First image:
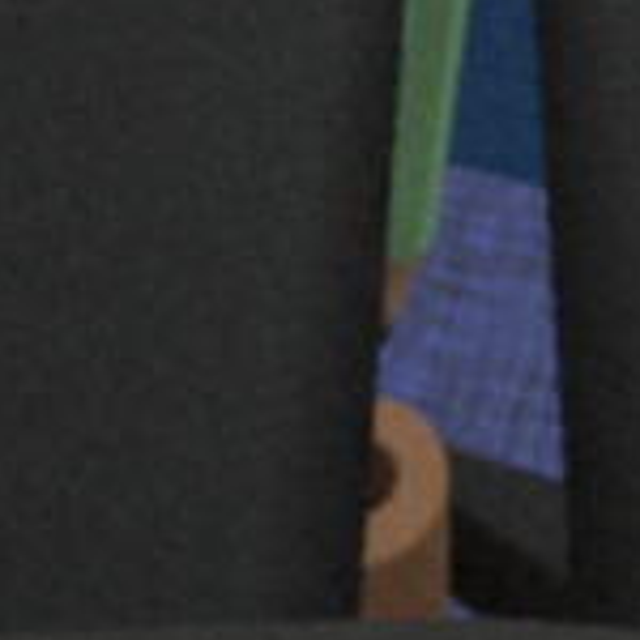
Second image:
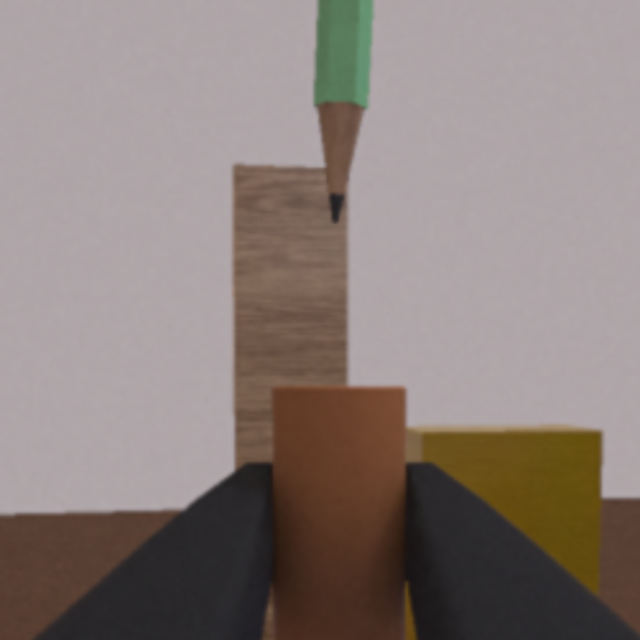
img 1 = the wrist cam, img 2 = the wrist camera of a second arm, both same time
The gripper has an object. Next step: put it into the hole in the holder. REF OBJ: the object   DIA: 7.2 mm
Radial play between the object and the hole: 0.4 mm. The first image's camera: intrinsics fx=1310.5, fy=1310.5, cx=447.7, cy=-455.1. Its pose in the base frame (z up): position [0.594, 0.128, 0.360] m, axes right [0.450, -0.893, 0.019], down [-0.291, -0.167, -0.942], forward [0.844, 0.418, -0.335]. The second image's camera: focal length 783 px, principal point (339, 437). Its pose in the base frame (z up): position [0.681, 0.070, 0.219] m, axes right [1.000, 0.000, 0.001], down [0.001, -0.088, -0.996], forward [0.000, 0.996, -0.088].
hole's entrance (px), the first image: (361, 474)
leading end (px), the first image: (383, 342)
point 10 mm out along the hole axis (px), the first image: (359, 407)
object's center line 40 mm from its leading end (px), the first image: (426, 21)
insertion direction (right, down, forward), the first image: [0.00, 0.95, 0.33]
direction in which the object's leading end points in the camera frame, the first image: [-0.11, 0.94, 0.33]
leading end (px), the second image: (335, 223)
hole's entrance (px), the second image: (339, 385)
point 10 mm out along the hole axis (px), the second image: (339, 313)
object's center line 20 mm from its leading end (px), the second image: (342, 63)
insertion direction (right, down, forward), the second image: [0.00, 1.00, 0.07]
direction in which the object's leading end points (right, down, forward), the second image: [-0.05, 0.98, 0.17]
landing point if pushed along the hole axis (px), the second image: (335, 385)
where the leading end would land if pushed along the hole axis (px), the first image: (387, 493)
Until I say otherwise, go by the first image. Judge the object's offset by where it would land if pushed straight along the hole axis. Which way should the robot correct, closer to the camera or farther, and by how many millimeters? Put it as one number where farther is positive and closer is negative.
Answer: +2.3 mm
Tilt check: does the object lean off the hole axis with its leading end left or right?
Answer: left
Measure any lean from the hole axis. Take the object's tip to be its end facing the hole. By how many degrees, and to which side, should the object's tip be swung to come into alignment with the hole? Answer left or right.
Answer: 7 degrees, right
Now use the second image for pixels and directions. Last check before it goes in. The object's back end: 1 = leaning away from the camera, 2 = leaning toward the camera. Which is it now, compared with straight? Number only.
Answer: 2
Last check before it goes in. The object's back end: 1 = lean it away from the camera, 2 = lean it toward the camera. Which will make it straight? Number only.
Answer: 1
